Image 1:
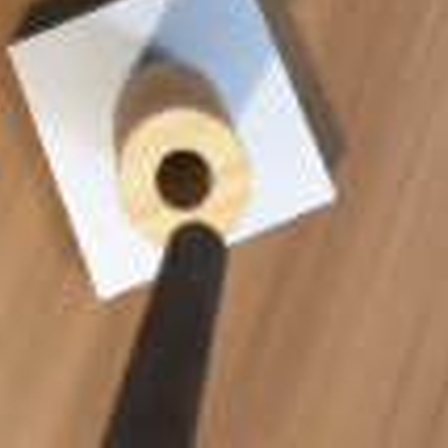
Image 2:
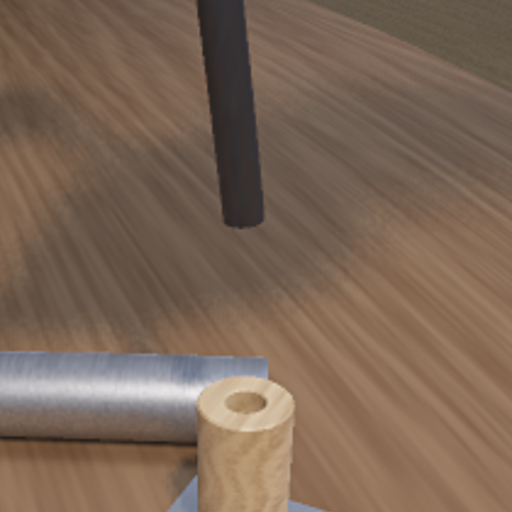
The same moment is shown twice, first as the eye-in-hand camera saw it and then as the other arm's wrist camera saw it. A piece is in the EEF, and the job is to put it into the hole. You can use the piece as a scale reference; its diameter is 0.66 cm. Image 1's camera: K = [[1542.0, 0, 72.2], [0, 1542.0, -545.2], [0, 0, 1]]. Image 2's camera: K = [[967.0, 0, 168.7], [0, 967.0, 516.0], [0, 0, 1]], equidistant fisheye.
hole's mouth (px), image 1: (183, 179)
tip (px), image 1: (196, 254)
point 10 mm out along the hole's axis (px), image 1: (188, 199)
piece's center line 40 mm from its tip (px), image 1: (160, 397)
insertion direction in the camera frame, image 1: [0.01, 0.21, 0.98]
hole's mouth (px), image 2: (245, 401)
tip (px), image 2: (244, 218)
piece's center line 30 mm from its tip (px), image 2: (224, 36)
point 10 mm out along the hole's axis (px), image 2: (246, 351)
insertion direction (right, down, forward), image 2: [0.02, 0.76, 0.65]
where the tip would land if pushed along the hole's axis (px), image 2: (240, 401)
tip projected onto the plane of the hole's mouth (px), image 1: (178, 174)
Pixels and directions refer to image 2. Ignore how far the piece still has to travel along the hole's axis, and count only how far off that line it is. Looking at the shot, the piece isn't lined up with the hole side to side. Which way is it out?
Left
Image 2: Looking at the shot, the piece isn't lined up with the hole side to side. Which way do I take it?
Right
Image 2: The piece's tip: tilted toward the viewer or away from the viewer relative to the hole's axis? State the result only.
away
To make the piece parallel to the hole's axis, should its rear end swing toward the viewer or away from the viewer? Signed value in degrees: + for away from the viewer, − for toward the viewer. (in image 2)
5
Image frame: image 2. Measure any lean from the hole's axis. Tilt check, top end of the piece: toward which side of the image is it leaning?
Left
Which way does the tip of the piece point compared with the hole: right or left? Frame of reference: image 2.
Right
